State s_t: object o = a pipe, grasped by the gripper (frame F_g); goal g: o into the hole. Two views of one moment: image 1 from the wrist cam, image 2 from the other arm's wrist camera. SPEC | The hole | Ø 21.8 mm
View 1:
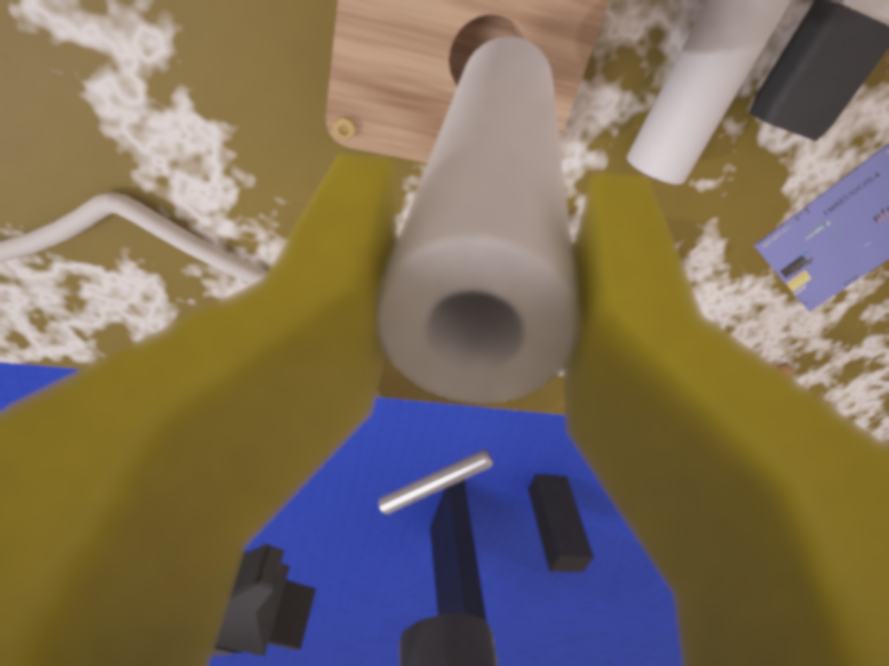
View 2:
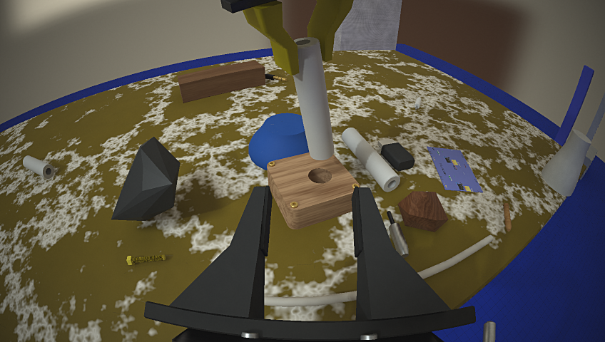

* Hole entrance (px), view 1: (488, 59)
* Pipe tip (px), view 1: (506, 86)
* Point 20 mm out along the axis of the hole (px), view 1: (501, 79)
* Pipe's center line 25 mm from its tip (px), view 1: (502, 118)
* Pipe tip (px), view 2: (321, 151)
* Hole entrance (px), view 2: (320, 175)
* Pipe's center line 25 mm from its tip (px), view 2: (318, 128)
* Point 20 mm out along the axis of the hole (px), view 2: (321, 158)
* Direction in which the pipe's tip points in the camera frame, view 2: [0.17, 0.68, 0.71]
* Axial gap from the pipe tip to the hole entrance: 27 mm
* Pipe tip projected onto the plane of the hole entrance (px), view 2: (320, 175)
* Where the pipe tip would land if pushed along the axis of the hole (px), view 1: (488, 59)

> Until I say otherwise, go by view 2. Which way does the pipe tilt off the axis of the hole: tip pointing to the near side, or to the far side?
Far side

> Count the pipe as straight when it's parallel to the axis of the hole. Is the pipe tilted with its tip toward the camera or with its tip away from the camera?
It's tilted 8° with its tip away from the camera.

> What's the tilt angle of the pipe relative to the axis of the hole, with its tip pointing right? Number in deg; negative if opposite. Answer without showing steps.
10

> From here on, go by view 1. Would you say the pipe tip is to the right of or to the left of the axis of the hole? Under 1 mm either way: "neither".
neither
